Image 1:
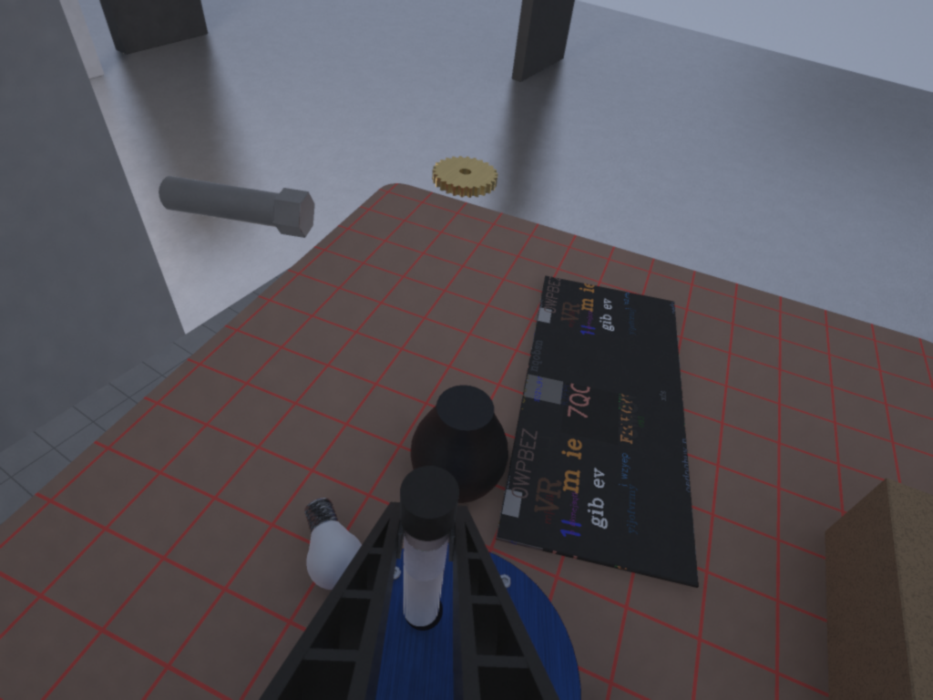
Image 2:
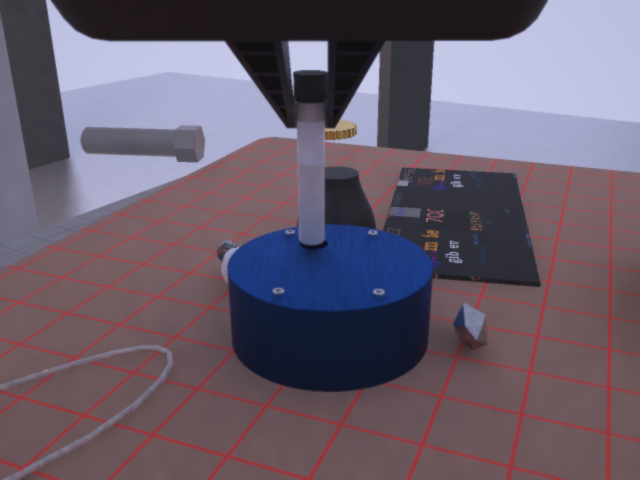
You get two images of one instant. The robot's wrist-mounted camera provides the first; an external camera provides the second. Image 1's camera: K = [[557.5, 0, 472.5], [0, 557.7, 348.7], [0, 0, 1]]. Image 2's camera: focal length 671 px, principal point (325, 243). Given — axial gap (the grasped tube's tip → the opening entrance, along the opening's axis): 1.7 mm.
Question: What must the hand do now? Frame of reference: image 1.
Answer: Move the grasped tube 0.9 mm right. Then slide it straight in.
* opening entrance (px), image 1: (423, 610)
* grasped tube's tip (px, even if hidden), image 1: (421, 608)
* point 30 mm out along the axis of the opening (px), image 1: (426, 572)
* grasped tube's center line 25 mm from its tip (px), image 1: (423, 577)
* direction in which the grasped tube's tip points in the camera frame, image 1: [-0.09, 0.70, 0.71]
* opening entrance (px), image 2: (313, 243)
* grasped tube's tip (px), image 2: (311, 240)
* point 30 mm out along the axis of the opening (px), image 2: (313, 181)
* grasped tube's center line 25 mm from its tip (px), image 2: (311, 188)
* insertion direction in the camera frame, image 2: [0.00, 0.92, 0.39]
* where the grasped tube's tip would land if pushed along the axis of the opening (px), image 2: (311, 243)
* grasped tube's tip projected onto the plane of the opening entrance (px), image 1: (420, 610)
